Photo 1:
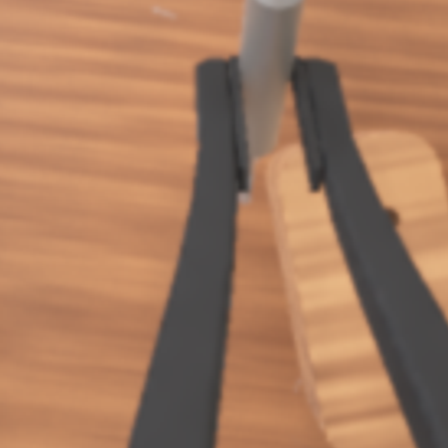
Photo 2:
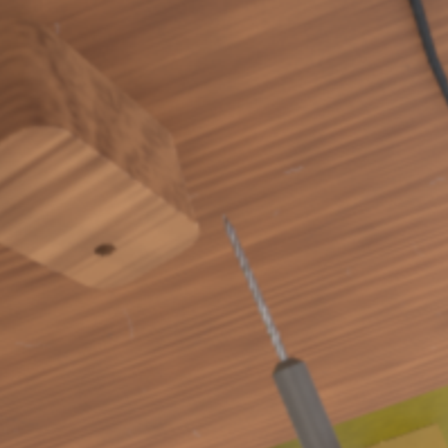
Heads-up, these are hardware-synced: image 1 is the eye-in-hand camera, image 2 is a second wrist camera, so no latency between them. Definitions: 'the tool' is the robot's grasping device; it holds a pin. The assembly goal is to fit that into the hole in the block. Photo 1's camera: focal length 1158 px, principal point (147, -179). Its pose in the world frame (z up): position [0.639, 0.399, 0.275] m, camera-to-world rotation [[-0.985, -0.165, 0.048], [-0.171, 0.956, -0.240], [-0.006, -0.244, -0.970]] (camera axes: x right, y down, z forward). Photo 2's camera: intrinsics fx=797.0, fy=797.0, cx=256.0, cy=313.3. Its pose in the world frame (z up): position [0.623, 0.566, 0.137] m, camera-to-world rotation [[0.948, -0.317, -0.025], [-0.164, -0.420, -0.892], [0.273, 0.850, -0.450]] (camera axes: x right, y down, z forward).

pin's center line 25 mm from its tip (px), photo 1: (250, 161)
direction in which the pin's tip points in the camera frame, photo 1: [0.02, 0.58, 0.81]
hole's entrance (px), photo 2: (104, 250)
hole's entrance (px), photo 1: (388, 219)
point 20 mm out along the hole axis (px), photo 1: (409, 229)
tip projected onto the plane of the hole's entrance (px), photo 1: (242, 203)
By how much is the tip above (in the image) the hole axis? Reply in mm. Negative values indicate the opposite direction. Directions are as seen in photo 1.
+3.2
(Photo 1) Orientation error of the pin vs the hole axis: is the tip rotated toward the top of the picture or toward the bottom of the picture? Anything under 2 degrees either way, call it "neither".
down
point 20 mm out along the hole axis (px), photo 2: (121, 323)
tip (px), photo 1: (243, 204)
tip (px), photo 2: (223, 215)
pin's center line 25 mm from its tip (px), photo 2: (265, 314)
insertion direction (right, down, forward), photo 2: [-0.27, -0.85, 0.45]
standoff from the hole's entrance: 2.5 mm
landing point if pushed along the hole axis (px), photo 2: (220, 206)
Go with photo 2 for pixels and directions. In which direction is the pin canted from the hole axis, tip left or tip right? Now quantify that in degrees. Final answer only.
left, 7 degrees
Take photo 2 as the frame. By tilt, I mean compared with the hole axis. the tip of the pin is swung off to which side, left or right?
left
